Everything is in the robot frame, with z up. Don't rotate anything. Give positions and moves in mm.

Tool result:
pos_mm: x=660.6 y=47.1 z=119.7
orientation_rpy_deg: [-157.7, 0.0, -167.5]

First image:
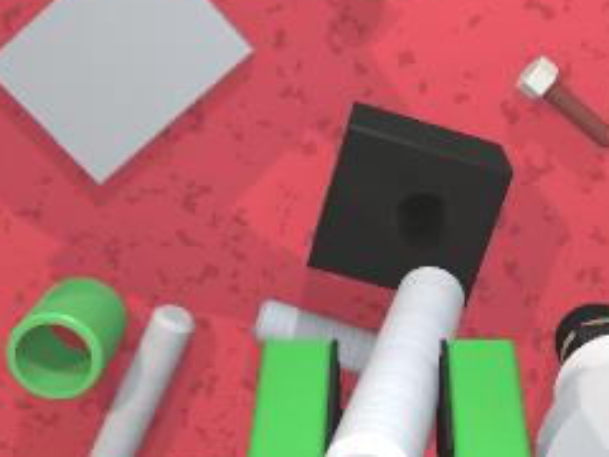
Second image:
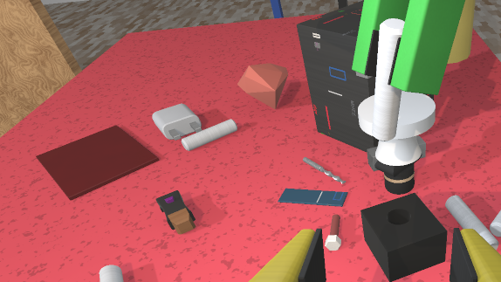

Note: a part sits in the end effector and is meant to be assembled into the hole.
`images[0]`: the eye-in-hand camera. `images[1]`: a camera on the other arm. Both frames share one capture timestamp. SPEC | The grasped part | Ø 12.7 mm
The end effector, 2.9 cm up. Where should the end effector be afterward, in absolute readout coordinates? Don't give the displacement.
x=660.6 y=47.1 z=148.7
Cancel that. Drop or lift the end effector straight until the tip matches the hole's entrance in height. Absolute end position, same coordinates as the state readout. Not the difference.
x=660.6 y=47.1 z=58.2
